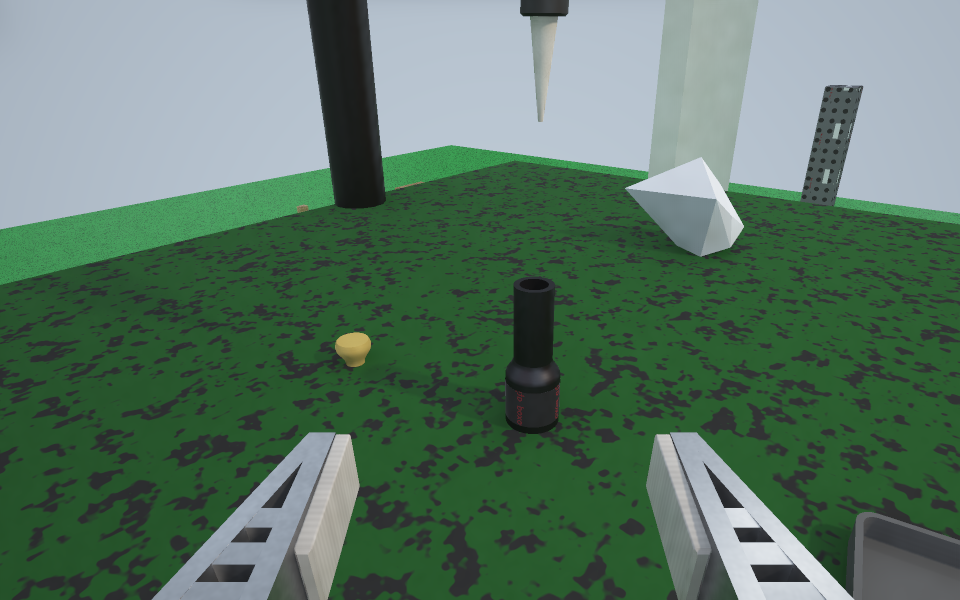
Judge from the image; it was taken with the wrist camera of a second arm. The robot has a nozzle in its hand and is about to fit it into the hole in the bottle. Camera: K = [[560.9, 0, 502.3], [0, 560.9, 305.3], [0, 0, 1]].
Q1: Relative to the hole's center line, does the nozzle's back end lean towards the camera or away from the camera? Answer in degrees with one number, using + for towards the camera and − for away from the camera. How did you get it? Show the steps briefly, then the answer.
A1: If it were straight, the nozzle would be seen about 83° from end-on
It's seen about 81° from end-on
Its back end leans 83 - 81 = 2° towards the camera, so its tip points away from the camera
So: 2
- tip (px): [540, 121]
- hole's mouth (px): [534, 284]
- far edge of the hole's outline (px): [534, 278]
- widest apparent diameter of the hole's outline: 29 px
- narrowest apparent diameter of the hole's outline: 11 px
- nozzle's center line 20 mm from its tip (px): [542, 68]
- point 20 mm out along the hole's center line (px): [534, 242]
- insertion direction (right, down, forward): [0.01, 0.91, 0.42]
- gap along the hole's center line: 71.6 mm
